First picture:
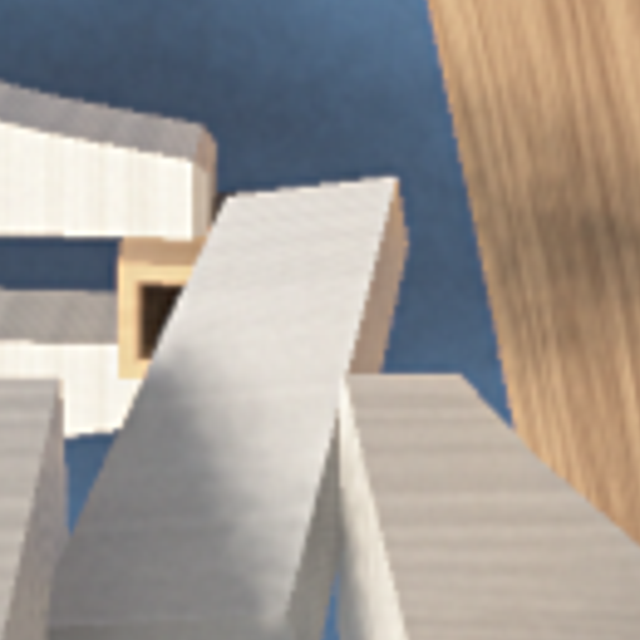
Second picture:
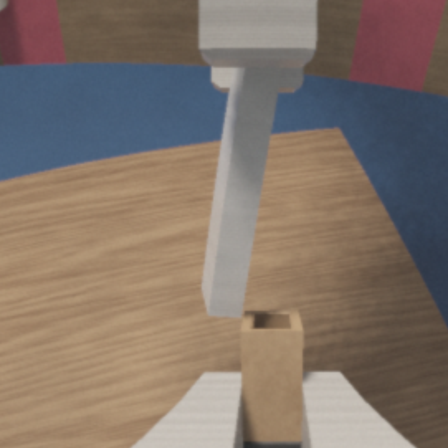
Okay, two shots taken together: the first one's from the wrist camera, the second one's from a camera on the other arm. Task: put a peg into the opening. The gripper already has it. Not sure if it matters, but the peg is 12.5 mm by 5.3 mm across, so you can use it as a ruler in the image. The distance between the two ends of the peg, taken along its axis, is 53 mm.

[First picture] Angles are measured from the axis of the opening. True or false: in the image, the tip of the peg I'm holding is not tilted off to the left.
True
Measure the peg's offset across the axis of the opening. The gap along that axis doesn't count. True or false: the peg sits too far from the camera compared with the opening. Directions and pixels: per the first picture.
False
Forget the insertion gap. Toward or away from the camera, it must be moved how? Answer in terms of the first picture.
Away from the camera
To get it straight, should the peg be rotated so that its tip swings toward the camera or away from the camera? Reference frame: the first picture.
Away from the camera
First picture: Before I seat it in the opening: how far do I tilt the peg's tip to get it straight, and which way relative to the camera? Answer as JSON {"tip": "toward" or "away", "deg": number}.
{"tip": "away", "deg": 8}
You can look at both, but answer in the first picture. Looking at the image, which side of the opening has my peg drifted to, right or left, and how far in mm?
Right, 8 mm
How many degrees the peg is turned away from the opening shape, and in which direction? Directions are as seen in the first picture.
12° counterclockwise
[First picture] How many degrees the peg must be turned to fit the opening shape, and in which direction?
12° clockwise
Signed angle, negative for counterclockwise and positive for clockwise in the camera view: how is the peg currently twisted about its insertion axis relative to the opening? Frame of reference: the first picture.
-12°
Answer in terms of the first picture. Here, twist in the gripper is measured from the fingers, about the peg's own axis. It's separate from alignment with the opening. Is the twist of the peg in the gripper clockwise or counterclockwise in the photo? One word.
counterclockwise
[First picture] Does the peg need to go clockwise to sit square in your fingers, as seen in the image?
Yes
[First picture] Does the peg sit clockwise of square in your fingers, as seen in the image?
No
